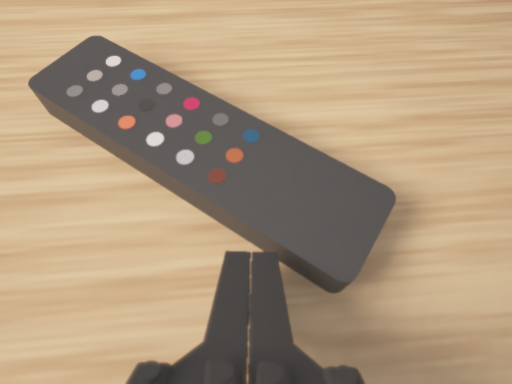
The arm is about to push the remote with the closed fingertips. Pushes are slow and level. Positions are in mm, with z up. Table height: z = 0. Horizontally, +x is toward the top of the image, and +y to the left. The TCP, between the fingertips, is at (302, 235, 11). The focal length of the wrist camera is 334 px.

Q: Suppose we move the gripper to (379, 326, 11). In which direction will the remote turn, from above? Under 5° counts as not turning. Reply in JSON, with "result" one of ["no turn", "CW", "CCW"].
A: {"result": "no turn"}

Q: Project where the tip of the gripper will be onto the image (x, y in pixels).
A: (56, 110)

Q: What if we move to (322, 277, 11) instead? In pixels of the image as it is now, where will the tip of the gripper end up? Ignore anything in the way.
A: (143, 224)

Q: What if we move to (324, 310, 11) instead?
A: (56, 218)
